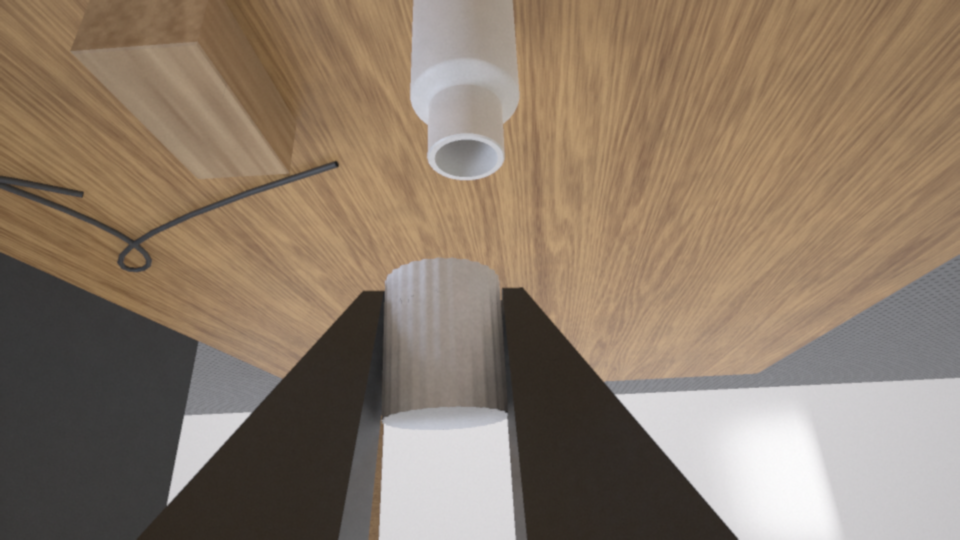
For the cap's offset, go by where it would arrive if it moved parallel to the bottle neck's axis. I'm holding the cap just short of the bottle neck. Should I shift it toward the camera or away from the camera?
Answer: I should shift it away from the camera.
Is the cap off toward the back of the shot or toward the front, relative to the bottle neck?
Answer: Toward the front
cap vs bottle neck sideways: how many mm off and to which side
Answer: 5.9 mm, left
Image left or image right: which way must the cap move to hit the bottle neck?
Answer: Image right
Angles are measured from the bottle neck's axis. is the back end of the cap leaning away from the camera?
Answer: no
